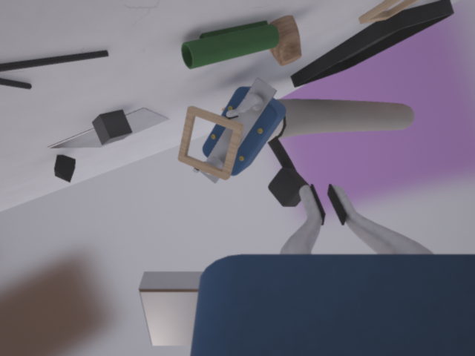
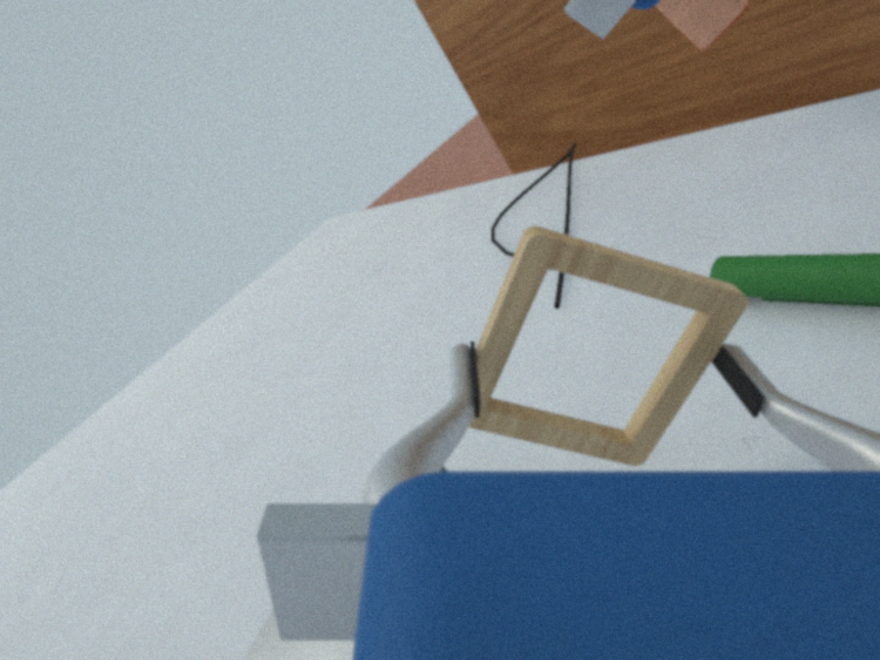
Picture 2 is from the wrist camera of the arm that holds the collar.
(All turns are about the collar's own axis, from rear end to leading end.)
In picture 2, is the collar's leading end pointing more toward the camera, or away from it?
away

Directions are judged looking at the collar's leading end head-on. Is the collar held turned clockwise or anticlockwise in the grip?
anticlockwise

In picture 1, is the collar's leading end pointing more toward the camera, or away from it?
toward

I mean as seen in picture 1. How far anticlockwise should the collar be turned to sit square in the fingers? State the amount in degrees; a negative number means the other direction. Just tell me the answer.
-17

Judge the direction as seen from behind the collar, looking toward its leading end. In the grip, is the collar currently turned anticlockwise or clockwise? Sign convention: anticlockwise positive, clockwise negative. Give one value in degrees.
-17
